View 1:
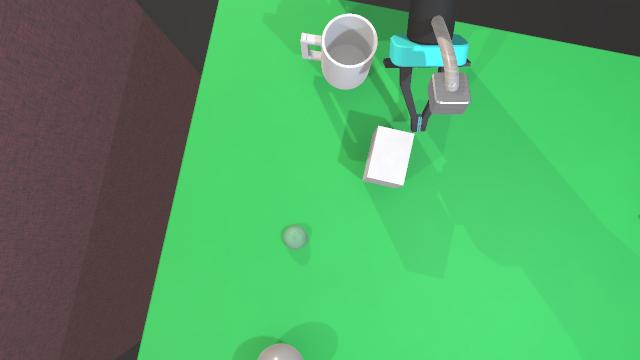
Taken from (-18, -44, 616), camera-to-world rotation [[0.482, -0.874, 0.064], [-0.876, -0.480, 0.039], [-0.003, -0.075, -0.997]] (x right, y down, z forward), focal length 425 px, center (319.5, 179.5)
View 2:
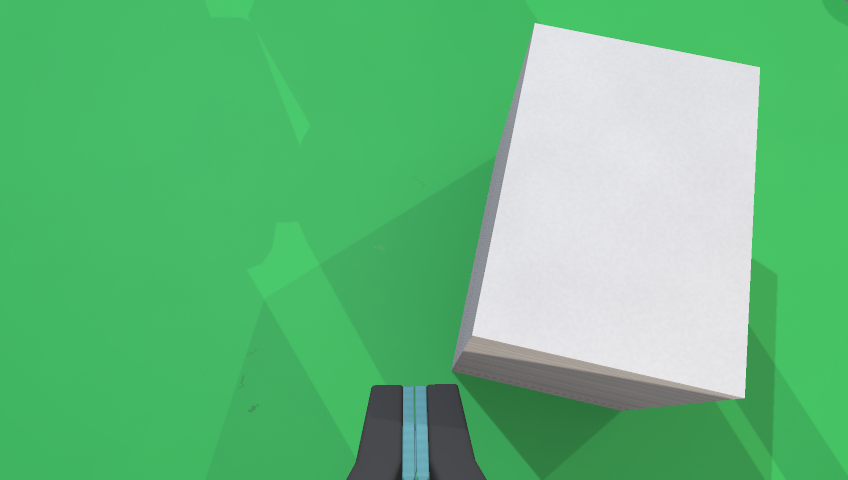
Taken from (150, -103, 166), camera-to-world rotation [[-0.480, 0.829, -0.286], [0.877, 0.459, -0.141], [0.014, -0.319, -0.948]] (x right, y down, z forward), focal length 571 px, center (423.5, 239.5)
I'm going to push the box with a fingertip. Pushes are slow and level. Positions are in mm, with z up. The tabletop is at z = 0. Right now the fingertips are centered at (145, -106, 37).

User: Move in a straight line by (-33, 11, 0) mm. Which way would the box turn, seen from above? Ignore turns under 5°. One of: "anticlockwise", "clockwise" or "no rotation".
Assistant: no rotation
